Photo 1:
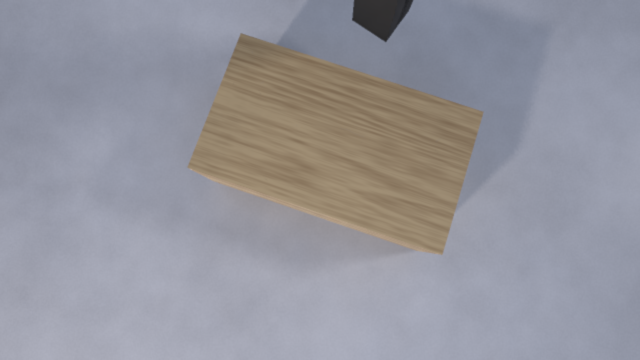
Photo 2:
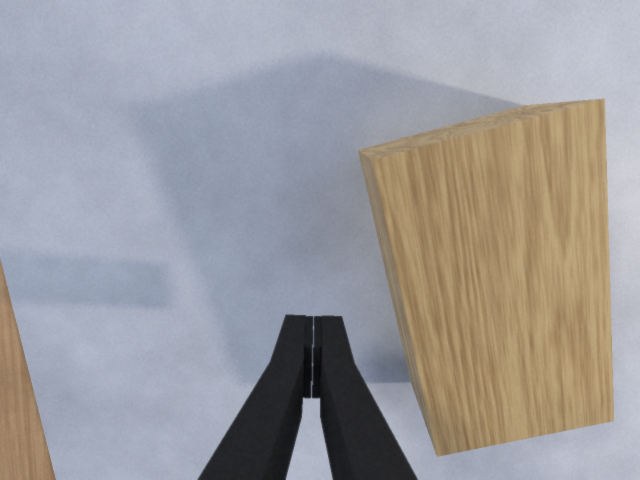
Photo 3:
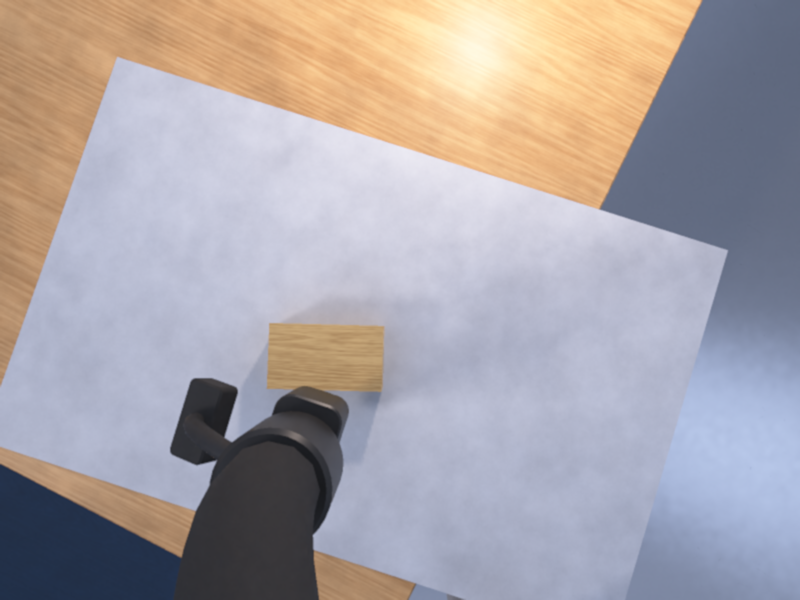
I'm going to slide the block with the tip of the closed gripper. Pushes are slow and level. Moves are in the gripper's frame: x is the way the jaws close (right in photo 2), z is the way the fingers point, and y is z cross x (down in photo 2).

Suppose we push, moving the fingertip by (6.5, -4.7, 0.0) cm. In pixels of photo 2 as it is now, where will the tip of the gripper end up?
(527, 211)

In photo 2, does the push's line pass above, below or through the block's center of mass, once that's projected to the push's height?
Above it

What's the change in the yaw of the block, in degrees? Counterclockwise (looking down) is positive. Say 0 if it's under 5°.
-41
